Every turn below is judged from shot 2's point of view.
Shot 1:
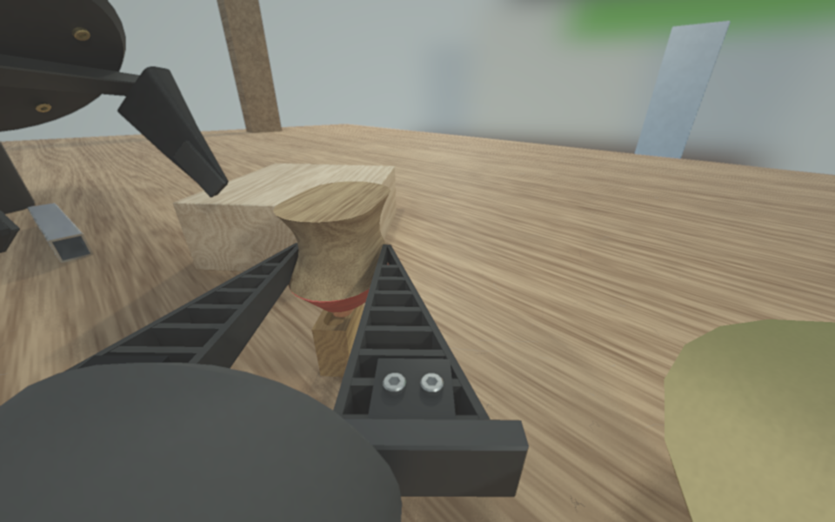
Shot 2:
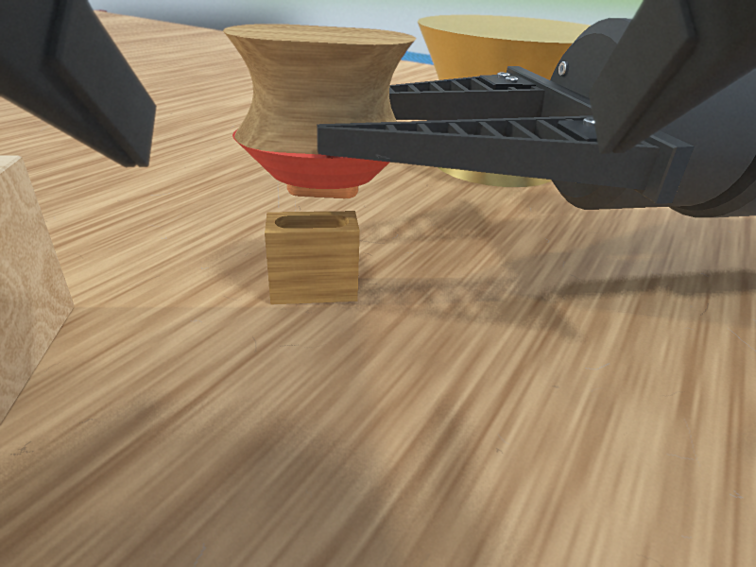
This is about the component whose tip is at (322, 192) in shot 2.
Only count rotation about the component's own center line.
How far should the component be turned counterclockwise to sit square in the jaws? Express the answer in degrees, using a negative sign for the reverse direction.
12
